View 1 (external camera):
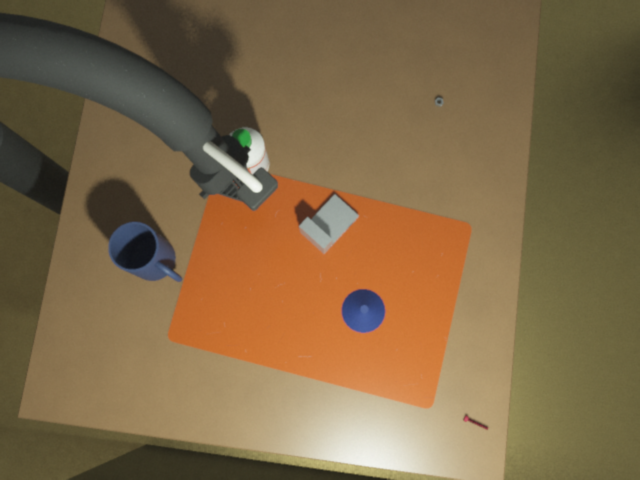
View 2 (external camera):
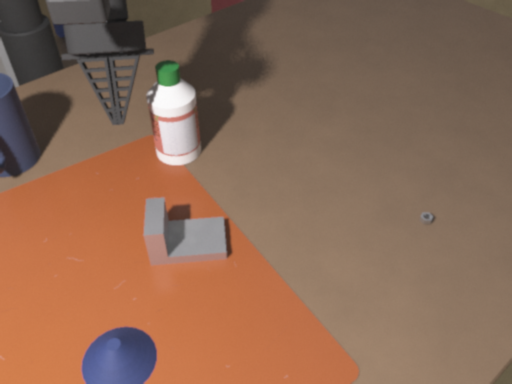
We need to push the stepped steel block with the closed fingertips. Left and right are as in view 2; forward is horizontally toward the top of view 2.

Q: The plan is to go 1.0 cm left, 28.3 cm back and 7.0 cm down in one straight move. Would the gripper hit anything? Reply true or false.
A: false
